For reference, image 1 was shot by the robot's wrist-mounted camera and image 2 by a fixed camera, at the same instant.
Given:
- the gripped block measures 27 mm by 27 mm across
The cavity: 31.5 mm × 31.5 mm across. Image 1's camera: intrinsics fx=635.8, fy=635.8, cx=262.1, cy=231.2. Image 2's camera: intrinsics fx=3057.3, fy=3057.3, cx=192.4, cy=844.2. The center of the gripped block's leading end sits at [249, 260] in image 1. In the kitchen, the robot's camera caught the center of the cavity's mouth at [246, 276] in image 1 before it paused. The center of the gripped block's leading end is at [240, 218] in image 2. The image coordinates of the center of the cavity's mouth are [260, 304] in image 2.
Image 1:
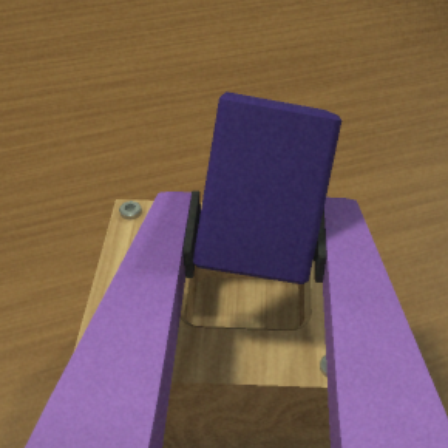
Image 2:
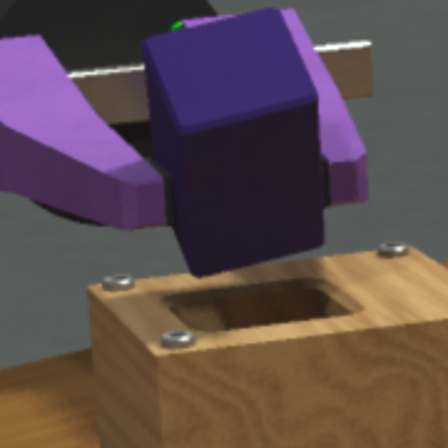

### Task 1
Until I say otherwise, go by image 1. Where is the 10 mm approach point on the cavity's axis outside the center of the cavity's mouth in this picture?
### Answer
[247, 252]

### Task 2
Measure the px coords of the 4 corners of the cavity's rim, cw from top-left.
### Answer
[194, 233], [303, 237], [305, 326], [182, 321]

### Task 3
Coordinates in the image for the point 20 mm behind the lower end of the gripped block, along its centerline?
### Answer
[264, 181]

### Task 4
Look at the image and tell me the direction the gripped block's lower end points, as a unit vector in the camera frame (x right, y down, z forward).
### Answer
[-0.18, 0.96, 0.23]

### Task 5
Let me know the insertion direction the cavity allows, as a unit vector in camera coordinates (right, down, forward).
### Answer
[-0.03, 0.70, 0.71]

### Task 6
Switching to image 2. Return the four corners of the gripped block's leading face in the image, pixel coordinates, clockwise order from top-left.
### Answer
[161, 191], [283, 159], [322, 247], [196, 279]

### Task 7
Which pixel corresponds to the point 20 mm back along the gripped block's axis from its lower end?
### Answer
[234, 142]

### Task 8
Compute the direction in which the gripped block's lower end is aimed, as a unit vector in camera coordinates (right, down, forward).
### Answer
[0.07, 0.55, 0.83]

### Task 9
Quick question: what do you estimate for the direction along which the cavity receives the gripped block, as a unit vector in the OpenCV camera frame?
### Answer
[0.07, 0.92, 0.39]

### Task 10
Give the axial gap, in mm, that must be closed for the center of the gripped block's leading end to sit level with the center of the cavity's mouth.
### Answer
15.3 mm

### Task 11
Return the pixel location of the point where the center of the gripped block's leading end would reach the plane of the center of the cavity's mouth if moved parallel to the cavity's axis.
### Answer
[245, 296]

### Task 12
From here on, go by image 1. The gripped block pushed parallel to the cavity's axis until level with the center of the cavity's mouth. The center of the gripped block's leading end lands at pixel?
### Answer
[249, 299]

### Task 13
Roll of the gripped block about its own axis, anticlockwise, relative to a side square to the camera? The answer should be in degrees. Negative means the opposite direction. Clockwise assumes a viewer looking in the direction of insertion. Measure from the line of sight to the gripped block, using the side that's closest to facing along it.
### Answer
4

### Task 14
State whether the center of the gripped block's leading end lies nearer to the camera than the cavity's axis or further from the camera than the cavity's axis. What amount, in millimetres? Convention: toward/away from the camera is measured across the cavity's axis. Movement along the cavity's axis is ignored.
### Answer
Nearer, 7.8 mm

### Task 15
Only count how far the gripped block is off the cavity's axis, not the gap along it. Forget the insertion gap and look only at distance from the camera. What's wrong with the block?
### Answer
Too close to the camera.

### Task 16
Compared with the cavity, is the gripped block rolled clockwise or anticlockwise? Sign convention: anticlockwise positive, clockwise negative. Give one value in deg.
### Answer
0

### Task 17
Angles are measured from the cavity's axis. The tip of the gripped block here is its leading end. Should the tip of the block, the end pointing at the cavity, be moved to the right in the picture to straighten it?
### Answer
Yes

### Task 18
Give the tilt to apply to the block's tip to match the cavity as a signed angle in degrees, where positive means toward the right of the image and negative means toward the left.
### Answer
+9°

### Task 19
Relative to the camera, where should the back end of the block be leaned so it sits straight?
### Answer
Toward the camera

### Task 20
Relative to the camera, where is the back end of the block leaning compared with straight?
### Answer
Away from the camera
